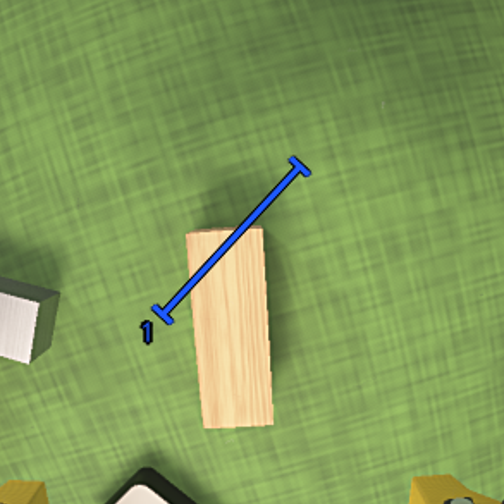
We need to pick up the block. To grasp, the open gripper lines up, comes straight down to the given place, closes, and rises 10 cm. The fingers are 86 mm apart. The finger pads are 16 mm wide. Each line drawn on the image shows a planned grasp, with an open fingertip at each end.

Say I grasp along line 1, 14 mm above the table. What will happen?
It slips out as the fingers close.
